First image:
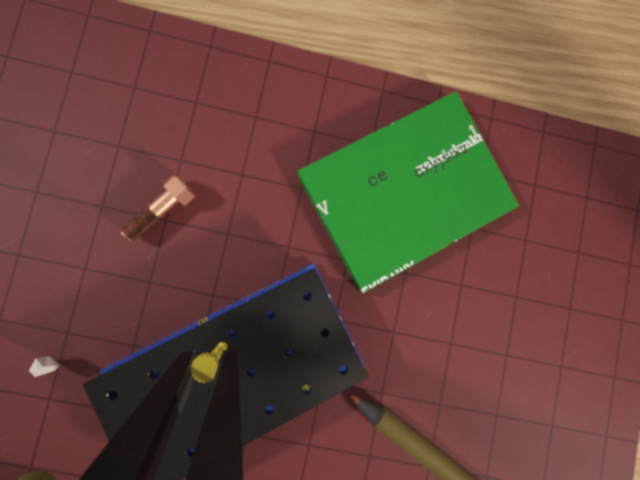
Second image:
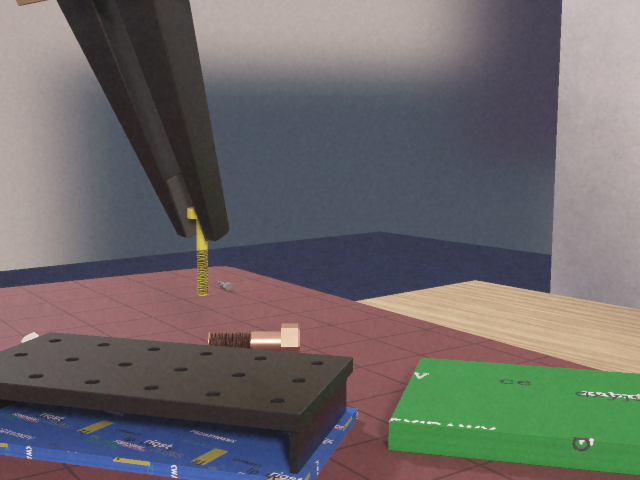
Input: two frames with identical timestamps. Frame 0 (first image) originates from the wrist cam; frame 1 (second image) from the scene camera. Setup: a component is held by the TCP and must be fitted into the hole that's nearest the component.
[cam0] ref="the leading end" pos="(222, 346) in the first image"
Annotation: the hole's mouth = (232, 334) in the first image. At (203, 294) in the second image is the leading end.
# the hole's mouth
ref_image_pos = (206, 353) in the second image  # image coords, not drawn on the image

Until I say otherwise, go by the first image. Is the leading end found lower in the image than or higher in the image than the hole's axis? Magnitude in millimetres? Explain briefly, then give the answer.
Leading end at (222, 346), hole at (232, 334)
Gap along the axis ≈ 27.1 mm
Pushed straight in, it lands at (231, 335)
Its miss has a component of 1.1 px toward the bottom of the picture
Scale that way ≈ 1.63 px/mm
Offset = 1.1 / 1.63 = 0.7 mm
Answer: 0.7 mm lower

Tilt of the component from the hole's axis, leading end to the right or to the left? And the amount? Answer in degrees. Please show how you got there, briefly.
Leading end at (222, 346)
30 mm back along its center line: (209, 362)
If it were straight, that would be at (209, 362)
The difference has a component of 0.2 px to the left
At about 2.21 px/mm, that's 0.2 / 2.21 = 0.1 mm
Its rear end leans asin(0.1 / 30) = 0° that way
Answer: 0 degrees

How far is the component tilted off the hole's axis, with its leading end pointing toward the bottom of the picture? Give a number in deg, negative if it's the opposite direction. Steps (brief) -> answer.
Leading end at (222, 346)
30 mm back along its center line: (209, 362)
If it were straight, that would be at (209, 362)
The difference has a component of 0.4 px toward the bottom of the picture
At about 2.21 px/mm, that's 0.4 / 2.21 = 0.2 mm
Its rear end leans asin(0.2 / 30) = 0° that way
Answer: 0
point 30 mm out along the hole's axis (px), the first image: (222, 346)
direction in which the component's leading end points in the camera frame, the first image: [-0.08, 0.06, 0.99]
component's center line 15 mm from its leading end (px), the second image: (202, 261)
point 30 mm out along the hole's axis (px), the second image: (205, 288)
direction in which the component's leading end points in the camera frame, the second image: [0.00, 0.99, 0.13]
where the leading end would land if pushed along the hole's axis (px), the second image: (203, 353)

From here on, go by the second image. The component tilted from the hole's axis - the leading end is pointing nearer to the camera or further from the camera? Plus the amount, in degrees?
0 degrees
